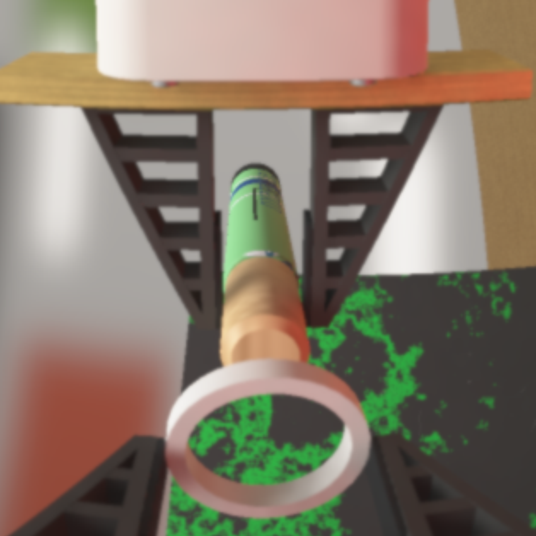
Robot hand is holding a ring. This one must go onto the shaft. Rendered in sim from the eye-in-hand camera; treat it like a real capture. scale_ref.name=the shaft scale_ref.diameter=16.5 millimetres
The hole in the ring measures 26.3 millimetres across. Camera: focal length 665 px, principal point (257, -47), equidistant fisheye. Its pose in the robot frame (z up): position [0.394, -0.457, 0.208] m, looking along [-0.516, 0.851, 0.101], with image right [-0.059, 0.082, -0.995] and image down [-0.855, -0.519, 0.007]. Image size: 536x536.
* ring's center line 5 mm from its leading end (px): (268, 451)
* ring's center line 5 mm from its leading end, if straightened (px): (267, 450)
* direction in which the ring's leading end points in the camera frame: [-0.06, 0.02, 1.00]

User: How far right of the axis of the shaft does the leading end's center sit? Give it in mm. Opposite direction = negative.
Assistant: -0.6

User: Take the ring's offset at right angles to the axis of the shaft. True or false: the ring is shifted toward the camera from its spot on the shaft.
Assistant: False

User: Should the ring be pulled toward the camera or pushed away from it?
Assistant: pulled
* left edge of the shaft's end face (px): (231, 359)

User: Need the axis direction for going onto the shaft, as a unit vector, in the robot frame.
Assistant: [-0.59, 0.80, 0.12]
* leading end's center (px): (266, 433)

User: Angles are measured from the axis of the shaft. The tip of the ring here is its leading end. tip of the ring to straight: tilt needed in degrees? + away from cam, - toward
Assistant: +4°

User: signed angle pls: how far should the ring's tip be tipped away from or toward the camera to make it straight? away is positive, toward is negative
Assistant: +4°
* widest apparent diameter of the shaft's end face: 69 px
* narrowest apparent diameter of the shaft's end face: 56 px

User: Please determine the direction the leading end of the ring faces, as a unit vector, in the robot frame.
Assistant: [-0.53, 0.83, 0.16]
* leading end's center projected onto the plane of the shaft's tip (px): (263, 387)
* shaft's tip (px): (265, 357)

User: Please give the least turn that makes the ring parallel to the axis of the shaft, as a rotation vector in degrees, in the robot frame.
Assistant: [-2, -2, 4]
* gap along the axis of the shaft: 15.5 mm

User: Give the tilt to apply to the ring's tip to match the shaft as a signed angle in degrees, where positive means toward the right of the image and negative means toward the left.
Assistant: +2°
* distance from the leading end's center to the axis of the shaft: 6.7 mm
